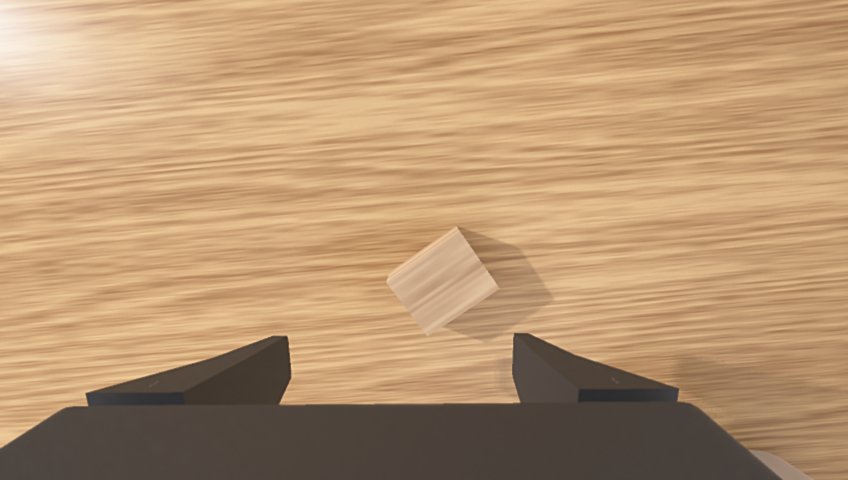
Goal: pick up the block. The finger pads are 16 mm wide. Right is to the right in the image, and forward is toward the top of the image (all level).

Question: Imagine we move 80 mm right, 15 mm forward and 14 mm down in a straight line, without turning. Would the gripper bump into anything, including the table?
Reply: No.
